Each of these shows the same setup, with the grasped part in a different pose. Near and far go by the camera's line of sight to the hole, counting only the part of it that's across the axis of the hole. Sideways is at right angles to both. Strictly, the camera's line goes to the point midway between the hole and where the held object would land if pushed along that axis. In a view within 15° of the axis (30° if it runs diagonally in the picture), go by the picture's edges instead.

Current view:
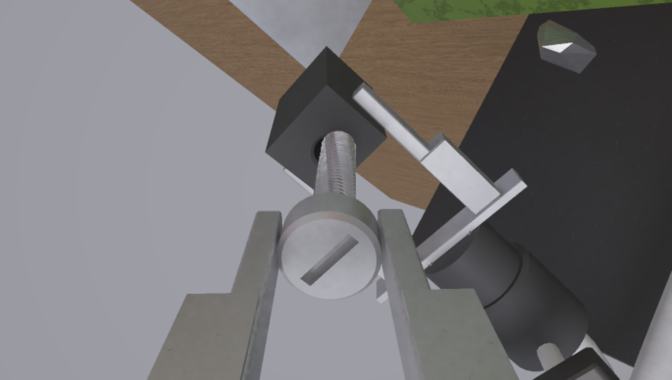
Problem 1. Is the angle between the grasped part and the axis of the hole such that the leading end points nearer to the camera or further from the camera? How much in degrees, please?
further, 4°
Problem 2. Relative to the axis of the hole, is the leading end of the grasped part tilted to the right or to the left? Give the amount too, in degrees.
right, 3°
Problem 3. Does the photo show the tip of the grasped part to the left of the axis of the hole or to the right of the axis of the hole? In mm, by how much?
right, 5.1 mm
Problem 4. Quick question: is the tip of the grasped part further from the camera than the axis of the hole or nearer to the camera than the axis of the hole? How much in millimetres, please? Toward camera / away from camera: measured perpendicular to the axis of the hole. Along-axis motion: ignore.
nearer, 6.2 mm
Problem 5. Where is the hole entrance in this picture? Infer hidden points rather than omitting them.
(330, 153)
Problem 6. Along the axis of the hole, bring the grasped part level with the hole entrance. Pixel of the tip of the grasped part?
(338, 143)

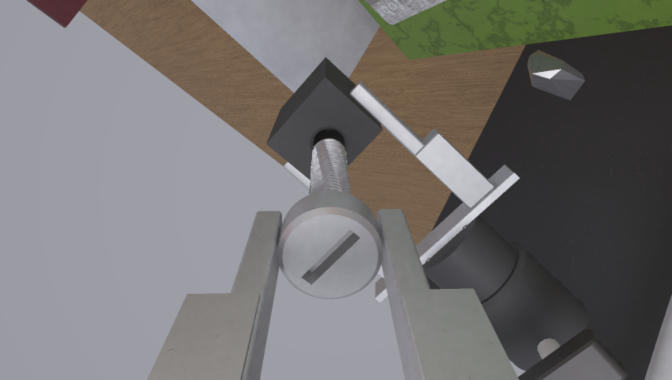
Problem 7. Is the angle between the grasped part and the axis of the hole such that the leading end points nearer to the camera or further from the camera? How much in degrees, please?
0°
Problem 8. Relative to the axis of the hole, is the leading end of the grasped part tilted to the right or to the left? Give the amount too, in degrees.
0°
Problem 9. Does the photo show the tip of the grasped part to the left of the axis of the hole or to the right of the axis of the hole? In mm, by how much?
right, 0.1 mm
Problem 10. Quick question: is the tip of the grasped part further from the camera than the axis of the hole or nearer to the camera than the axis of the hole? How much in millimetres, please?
0.0 mm
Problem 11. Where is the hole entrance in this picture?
(329, 144)
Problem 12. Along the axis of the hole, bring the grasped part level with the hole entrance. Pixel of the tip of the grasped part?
(329, 144)

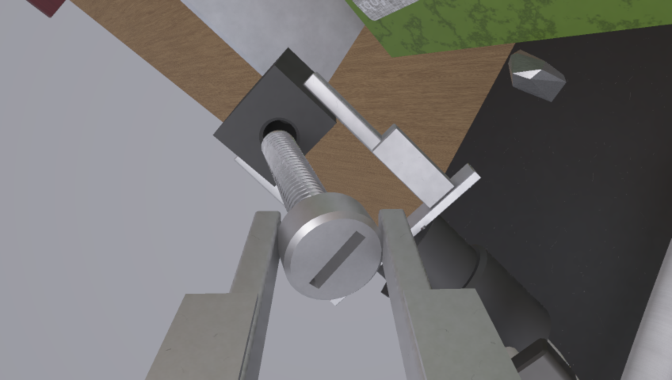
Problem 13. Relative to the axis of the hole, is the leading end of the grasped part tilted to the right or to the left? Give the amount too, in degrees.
left, 15°
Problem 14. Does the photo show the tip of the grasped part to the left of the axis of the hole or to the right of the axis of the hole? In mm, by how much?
right, 0.8 mm
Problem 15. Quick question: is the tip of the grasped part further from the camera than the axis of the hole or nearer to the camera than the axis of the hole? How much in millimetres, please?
further, 2.5 mm
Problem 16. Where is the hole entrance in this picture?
(279, 137)
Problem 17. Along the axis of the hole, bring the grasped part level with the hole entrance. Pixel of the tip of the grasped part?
(279, 141)

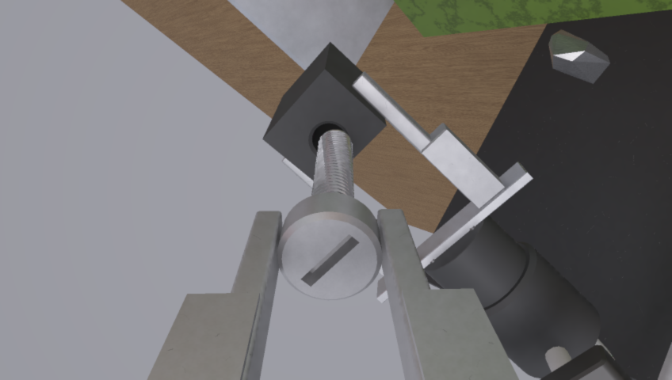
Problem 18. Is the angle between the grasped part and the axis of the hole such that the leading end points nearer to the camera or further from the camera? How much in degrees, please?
0°
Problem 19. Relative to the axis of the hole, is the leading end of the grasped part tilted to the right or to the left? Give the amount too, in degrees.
0°
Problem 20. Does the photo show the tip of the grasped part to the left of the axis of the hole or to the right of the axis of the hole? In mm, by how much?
right, 4.1 mm
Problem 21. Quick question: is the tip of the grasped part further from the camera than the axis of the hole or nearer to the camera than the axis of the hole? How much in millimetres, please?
further, 1.3 mm
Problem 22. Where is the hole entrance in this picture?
(328, 140)
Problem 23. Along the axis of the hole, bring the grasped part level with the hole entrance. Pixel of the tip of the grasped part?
(335, 143)

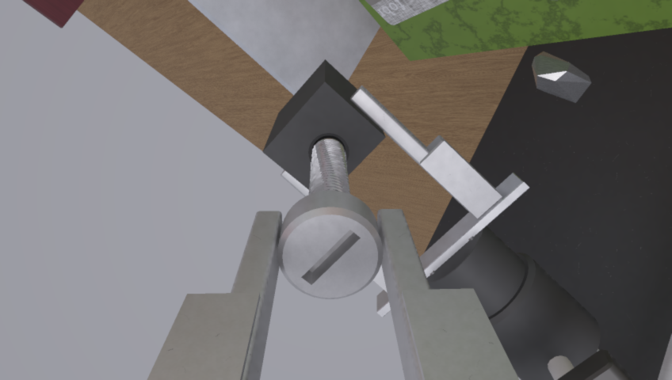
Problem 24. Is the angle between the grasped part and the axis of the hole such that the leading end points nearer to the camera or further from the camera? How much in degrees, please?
0°
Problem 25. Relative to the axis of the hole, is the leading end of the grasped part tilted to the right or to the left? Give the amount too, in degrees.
0°
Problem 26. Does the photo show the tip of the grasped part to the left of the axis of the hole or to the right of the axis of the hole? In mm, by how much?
0.0 mm
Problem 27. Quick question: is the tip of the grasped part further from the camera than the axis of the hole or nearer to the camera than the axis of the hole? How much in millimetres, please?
0.0 mm
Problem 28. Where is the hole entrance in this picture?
(328, 152)
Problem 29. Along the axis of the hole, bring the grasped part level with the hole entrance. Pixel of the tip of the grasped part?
(328, 152)

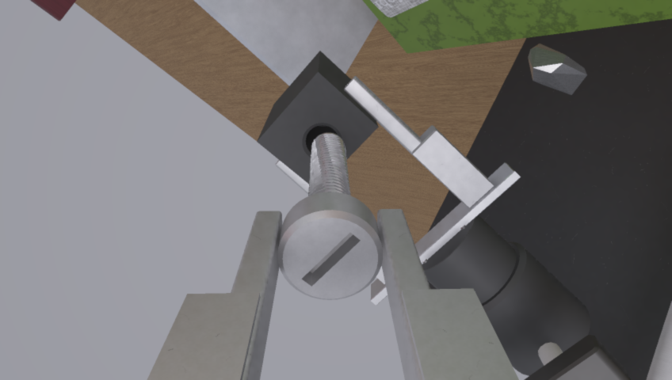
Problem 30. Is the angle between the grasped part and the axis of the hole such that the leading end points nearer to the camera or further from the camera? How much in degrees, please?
nearer, 1°
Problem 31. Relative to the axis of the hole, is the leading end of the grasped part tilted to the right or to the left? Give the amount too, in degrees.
0°
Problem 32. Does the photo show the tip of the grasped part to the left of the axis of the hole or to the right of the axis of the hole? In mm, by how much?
right, 3.7 mm
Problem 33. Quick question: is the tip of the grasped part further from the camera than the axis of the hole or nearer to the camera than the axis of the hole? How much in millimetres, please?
further, 1.0 mm
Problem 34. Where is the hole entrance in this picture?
(322, 142)
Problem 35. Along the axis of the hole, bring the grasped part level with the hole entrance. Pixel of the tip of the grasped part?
(328, 144)

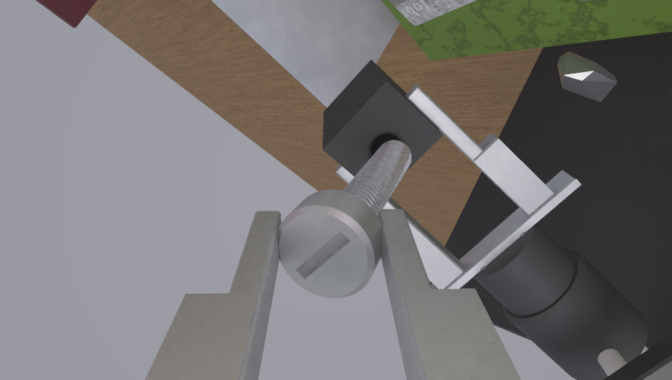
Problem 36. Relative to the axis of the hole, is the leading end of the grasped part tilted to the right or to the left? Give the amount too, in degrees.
right, 19°
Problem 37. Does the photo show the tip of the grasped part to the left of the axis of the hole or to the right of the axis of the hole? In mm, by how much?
right, 3.3 mm
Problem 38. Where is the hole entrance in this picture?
(387, 150)
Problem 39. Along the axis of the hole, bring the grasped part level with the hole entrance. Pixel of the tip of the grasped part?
(392, 148)

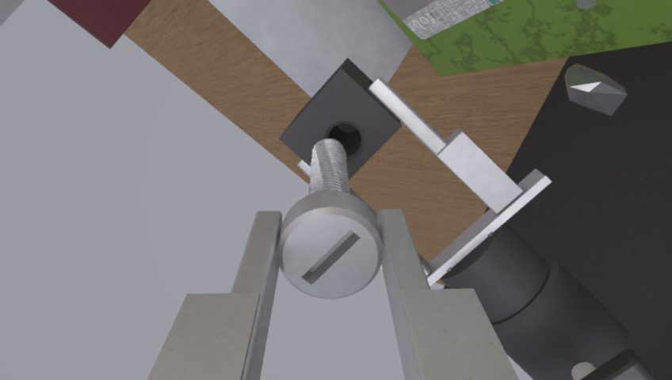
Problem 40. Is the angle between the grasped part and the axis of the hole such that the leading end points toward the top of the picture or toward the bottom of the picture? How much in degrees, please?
up, 3°
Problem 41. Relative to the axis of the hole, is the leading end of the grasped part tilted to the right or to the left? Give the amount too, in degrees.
left, 4°
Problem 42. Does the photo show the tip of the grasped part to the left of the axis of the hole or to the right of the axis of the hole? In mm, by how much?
left, 9.0 mm
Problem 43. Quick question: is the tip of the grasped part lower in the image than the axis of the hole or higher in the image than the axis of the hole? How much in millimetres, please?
lower, 6.9 mm
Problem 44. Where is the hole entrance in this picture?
(344, 141)
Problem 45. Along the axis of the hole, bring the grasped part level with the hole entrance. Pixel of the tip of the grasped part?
(329, 152)
